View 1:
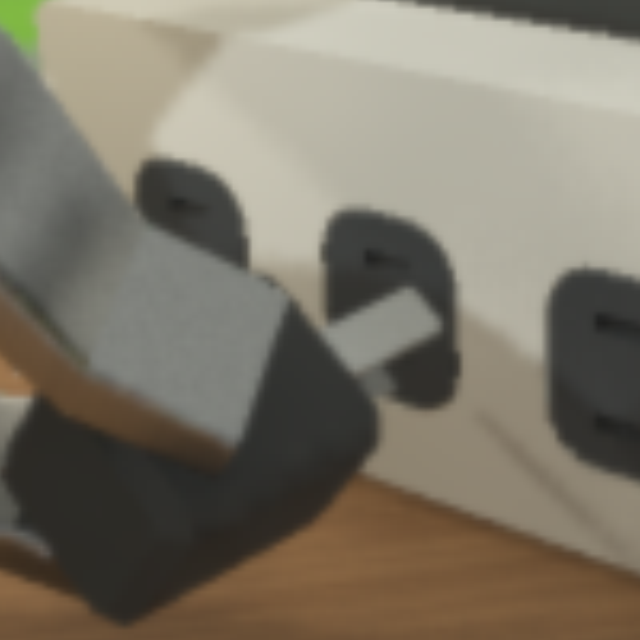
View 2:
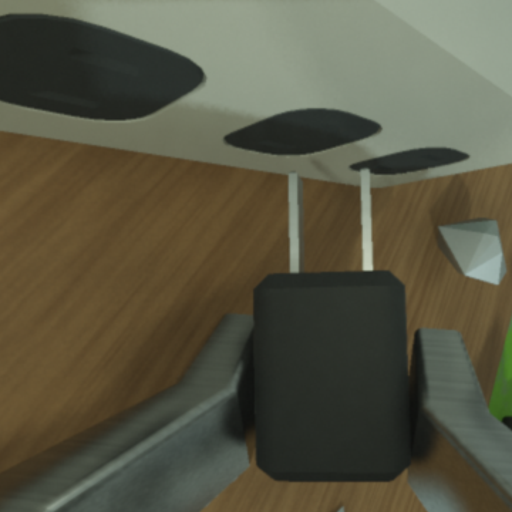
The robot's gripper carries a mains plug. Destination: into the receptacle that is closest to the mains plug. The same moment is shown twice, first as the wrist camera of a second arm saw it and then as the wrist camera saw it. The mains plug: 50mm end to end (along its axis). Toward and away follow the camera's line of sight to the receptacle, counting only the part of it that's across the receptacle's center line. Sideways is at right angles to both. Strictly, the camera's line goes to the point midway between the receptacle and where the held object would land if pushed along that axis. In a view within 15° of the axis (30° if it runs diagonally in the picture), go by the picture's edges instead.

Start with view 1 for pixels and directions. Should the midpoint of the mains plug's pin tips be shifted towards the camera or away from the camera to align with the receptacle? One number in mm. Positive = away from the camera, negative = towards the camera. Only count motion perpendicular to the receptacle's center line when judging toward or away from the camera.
5
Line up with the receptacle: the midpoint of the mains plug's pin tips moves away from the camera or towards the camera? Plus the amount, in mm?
Away, 5 mm
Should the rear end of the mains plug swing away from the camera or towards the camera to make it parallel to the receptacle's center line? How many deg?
Towards, 2 deg
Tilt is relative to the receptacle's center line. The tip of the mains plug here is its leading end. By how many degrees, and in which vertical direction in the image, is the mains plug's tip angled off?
3° down
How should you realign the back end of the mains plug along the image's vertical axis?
Tilt it down
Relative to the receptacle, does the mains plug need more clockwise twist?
No.
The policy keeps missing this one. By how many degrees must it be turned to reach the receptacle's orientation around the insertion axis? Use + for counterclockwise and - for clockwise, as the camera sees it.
37°
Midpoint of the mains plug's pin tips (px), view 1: (402, 339)
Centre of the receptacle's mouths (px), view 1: (389, 311)
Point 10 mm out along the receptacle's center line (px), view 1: (337, 342)
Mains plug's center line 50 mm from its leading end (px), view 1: (78, 502)
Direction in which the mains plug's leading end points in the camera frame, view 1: [0.77, -0.27, 0.57]
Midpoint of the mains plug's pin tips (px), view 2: (330, 173)
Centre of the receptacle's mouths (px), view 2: (301, 136)
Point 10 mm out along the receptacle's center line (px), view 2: (304, 195)
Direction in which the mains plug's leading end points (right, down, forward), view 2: [-0.03, -1.00, 0.06]
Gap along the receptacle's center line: 6 mm
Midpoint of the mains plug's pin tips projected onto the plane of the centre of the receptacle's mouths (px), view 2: (328, 142)
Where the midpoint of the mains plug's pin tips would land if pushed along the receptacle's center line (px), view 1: (431, 321)
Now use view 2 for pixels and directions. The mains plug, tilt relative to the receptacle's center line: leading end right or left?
Right
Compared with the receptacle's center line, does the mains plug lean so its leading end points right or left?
Right
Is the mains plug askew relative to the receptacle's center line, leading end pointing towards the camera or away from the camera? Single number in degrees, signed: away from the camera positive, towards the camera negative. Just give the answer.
4
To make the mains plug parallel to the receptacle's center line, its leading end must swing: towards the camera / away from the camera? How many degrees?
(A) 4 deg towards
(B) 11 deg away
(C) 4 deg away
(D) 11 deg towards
A
